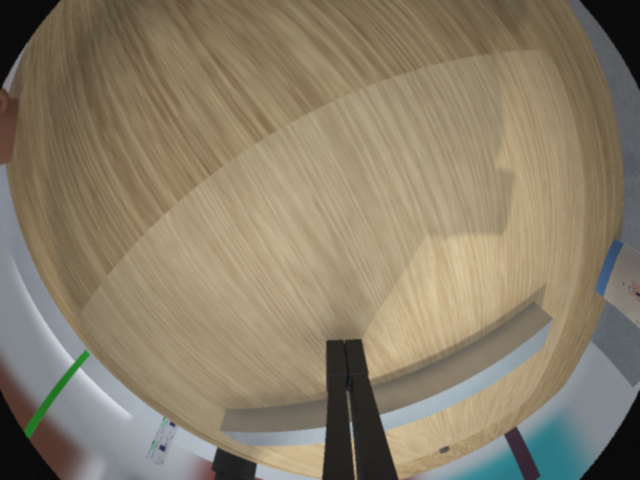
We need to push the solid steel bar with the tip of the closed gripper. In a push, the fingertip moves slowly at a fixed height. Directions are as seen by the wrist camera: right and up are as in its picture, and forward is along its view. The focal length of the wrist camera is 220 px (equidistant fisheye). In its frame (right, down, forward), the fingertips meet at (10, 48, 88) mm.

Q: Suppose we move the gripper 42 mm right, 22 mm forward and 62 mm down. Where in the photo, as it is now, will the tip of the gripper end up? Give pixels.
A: (398, 405)

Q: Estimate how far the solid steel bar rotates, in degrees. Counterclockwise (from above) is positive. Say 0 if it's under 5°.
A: -17
